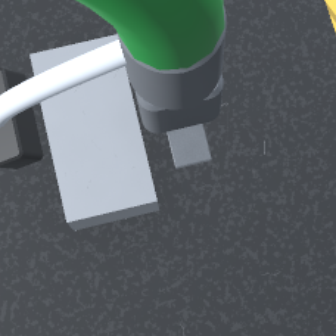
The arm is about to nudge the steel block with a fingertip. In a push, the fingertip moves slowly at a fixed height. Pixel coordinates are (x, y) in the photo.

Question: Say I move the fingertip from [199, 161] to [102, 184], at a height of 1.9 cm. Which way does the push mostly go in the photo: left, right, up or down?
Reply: left

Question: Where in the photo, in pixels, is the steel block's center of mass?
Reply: [95, 133]

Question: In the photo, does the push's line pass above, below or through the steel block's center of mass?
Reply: Below it

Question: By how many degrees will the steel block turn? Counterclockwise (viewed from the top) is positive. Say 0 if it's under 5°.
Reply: -28
